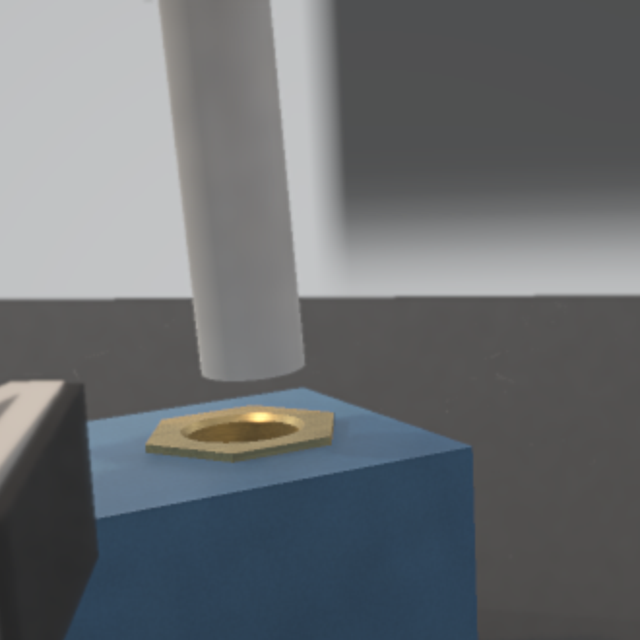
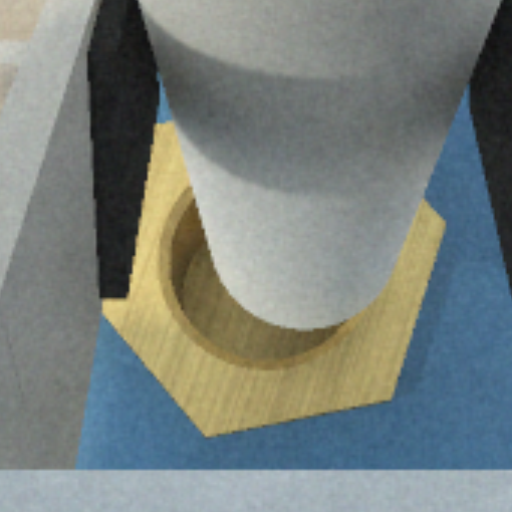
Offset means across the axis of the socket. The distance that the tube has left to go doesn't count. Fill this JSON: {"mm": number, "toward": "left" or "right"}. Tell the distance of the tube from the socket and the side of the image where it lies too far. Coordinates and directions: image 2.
{"mm": 4.1, "toward": "right"}

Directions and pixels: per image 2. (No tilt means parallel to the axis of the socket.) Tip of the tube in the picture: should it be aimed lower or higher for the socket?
lower

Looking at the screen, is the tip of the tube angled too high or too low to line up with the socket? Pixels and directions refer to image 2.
Too high

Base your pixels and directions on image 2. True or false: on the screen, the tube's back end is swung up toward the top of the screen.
False
